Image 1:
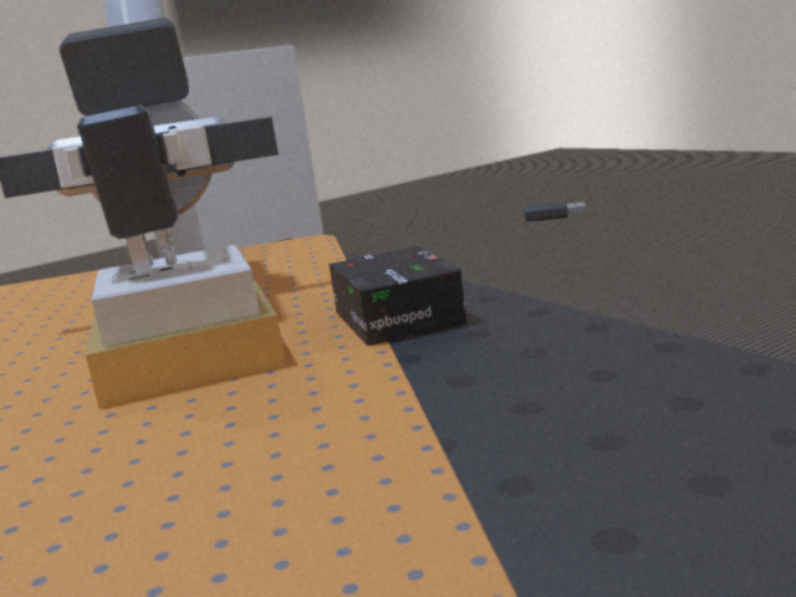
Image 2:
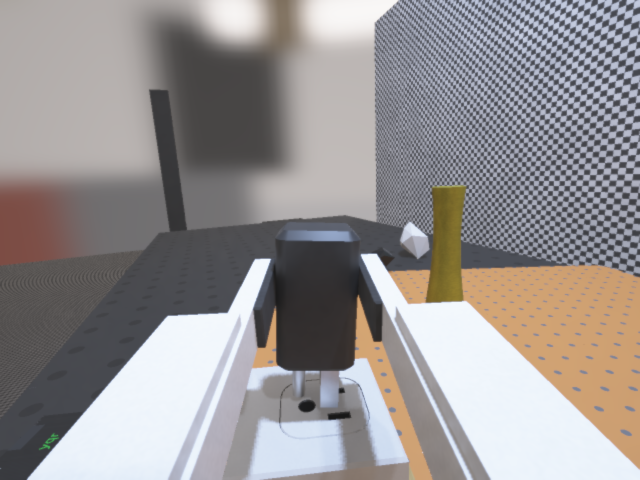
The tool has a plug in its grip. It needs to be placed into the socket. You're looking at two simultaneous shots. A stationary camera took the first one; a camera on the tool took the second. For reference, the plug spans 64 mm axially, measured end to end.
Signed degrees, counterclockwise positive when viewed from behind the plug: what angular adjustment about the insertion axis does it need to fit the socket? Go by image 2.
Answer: +3
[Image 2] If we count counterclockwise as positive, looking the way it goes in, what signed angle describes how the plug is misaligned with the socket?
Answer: -3°
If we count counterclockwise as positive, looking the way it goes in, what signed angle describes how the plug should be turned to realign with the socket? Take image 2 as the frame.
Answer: 3°
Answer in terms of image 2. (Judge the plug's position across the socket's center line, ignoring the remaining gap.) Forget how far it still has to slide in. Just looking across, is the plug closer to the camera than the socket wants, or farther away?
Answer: farther away
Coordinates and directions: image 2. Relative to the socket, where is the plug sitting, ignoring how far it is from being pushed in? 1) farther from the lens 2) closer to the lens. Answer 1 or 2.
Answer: 1
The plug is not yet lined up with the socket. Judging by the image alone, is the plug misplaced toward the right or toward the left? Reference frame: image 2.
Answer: Toward the left
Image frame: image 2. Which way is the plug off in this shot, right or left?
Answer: It's off to the left.
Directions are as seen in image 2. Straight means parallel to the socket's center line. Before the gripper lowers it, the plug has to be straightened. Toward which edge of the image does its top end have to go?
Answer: Left
